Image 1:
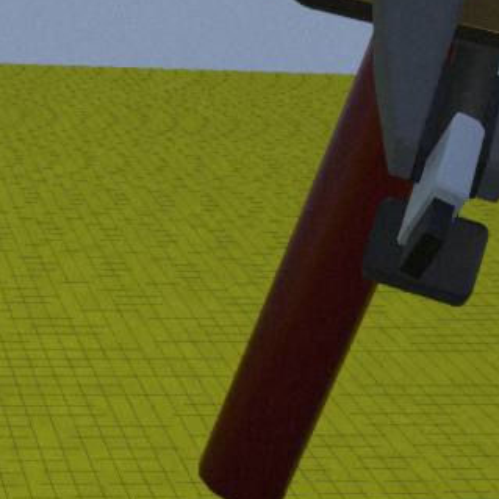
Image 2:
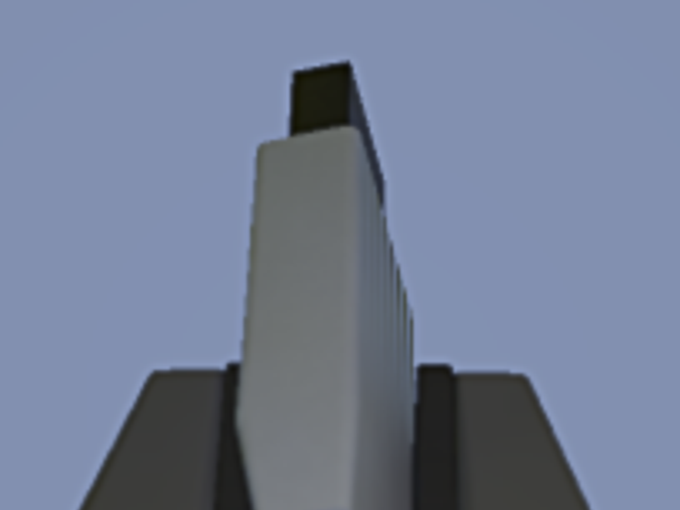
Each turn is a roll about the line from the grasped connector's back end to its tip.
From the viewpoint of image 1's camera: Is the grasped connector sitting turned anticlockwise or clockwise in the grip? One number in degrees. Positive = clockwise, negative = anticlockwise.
13

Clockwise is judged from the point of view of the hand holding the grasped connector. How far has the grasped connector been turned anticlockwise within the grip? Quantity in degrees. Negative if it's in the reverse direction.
13
